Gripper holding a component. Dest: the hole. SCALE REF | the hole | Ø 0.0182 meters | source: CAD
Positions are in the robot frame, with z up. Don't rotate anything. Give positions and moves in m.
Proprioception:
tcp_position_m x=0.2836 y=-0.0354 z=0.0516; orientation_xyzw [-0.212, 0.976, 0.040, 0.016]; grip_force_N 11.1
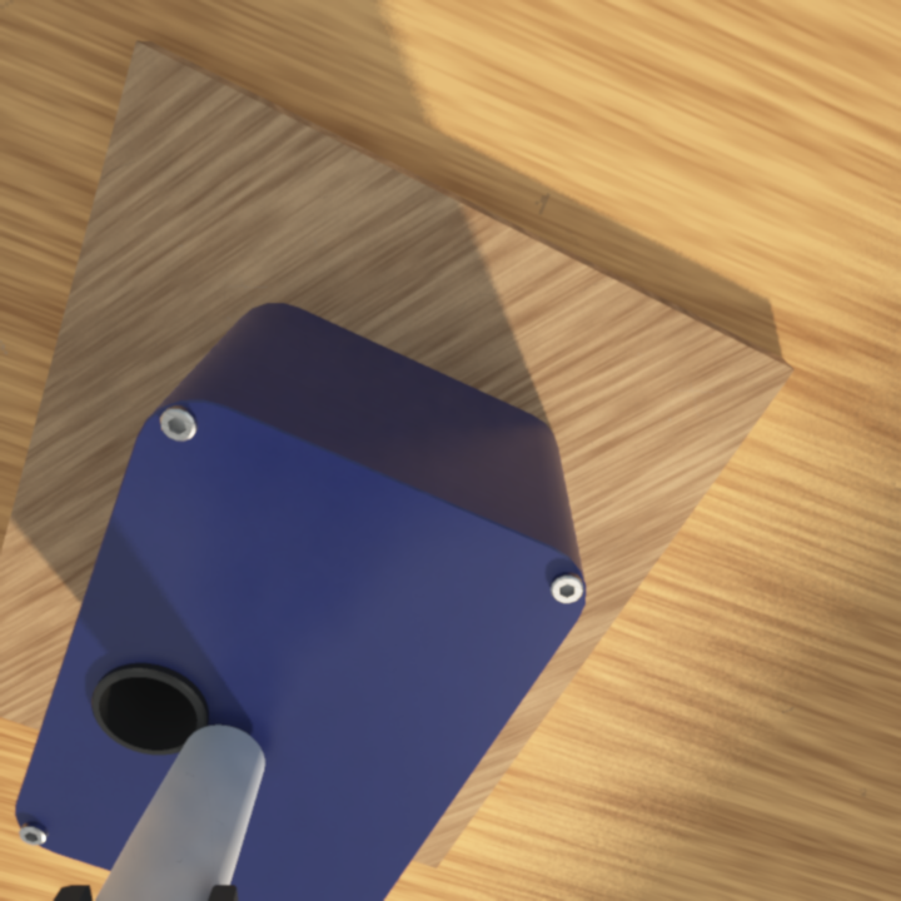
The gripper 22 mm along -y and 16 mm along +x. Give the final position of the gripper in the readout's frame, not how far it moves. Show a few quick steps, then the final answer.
Now at x=0.2836 y=-0.0354 z=0.0516
Move by x=0.0160 y=-0.0220 z=0.0000
x: 0.2836 + 0.0160 = 0.2996
y: -0.0354 - 0.0220 = -0.0574
z: 0.0516 + 0.0000 = 0.0516
Answer: x=0.2996 y=-0.0574 z=0.0516
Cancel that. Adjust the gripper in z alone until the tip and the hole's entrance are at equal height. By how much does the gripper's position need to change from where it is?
x=0.0000 y=0.0000 z=-0.0009
